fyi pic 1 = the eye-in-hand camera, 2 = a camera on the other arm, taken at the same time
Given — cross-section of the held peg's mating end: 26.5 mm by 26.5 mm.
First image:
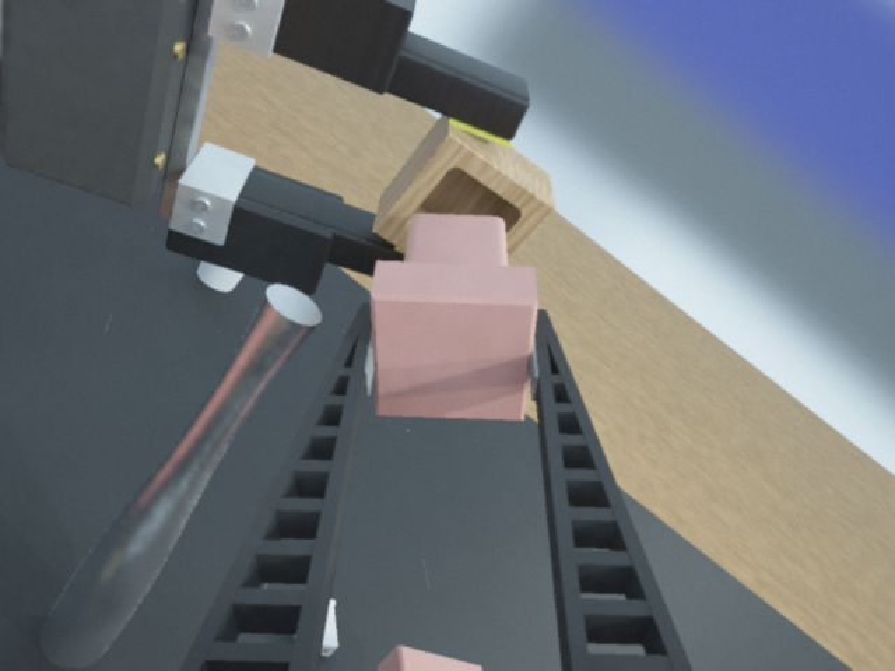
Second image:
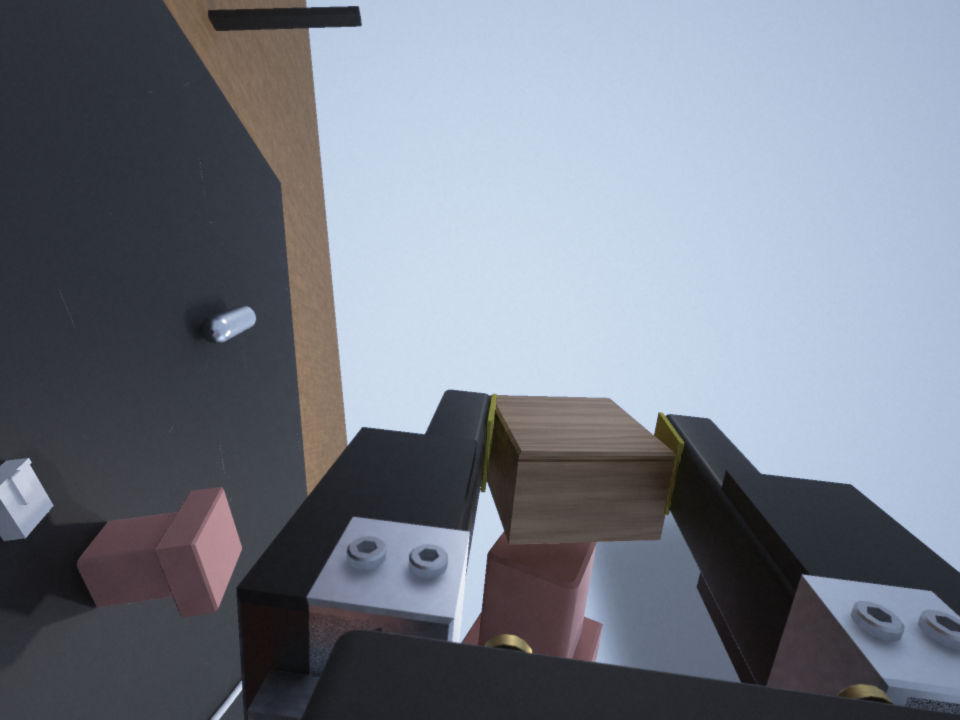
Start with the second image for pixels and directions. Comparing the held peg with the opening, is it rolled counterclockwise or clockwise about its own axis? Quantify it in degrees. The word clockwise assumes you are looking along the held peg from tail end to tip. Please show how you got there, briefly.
Across its tip, its midline runs from (506, 531) to (584, 558)
Matched to the opening, that would run from (504, 545) to (583, 543)
So it's rolled about 35° counterclockwise
Final answer: Counterclockwise, 35°
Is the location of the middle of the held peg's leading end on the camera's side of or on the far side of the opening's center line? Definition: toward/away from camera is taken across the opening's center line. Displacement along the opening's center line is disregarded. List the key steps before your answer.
The second image: tip at (544, 544), opening at (561, 500)
The first image: tip at (456, 253), opening at (463, 220)
Let g be the gap along the axis, d the offset away from the second image's camera, and s the offset to the right in the second image
s ≈ -3.1 mm
In the second image it looks 13.2 mm out along the axis: 0.87 g - 0.49 d - 0.01 s = 13.2
In the first image it looks -1.8 mm across the axis (right is positive): 0.97 d + 0.24 s = -1.8
Solving: g = 14.5 mm, d = -1.1 mm
Final answer: Camera's side
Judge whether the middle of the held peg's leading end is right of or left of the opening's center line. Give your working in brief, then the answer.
Tip at (544, 544), opening at (561, 500)
Gap along the axis ≈ 14.5 mm
Pushed straight in, it lands at (550, 500)
Its miss has a component of 10.9 px left
Scale that way ≈ 3.58 px/mm
Offset = 10.9 / 3.58 = 3.0 mm
Final answer: Left
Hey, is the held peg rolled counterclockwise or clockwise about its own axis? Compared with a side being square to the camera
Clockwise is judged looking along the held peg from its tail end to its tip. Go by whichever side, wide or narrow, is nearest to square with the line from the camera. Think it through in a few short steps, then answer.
Across its tip, its midline runs from (506, 531) to (584, 558)
Square to the camera, that would run from (503, 536) to (585, 552)
So it's rolled about 13° counterclockwise
Final answer: Counterclockwise
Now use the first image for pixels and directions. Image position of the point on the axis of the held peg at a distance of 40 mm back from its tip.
(452, 339)
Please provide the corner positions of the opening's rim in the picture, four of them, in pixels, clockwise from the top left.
(453, 163), (525, 213), (471, 272), (401, 228)
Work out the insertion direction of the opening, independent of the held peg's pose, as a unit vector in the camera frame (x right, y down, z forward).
[0.01, -0.60, 0.80]
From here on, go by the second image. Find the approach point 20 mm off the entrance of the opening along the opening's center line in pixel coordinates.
(552, 560)
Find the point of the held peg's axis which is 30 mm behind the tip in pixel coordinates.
(532, 628)
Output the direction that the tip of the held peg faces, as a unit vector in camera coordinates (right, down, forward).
[0.08, -0.96, -0.26]
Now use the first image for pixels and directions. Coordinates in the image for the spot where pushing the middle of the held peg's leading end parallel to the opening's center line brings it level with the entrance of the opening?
(457, 228)
